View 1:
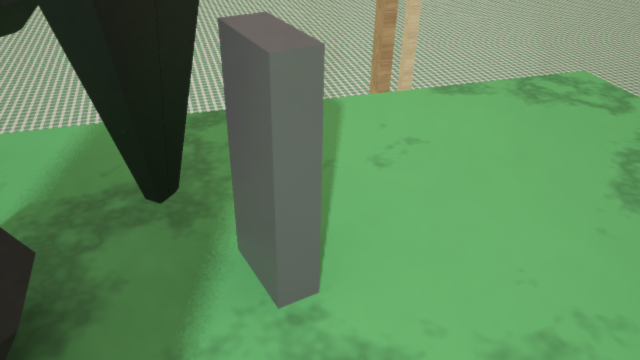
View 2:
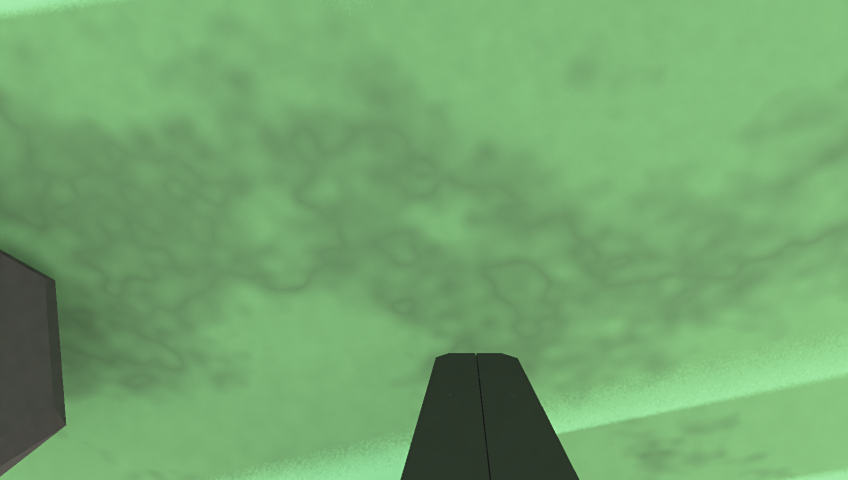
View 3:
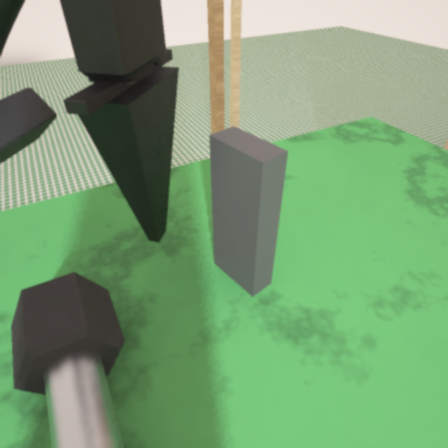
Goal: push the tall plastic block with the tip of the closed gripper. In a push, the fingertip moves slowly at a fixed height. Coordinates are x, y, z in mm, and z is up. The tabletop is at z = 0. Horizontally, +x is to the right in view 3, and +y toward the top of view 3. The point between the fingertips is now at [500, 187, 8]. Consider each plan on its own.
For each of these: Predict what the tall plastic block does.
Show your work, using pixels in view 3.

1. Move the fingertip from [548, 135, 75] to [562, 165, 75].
Center of mass: [244, 218]
Path: [223, 205] to [249, 172]
The push is 75 mm up, and the edge of the base is 10 mm past the center of mass.
Tipping takes table friction over about 0.1, and most tables have more.
Answer: It starts to tip over.

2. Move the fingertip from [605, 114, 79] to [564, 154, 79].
Center of mass: [244, 218]
Path: [361, 226] to [255, 175]
The push is 79 mm up, and the edge of the base is 19 mm past the center of mass.
Tipping takes table friction over about 0.2, and most tables have more.
Answer: It starts to tip over.
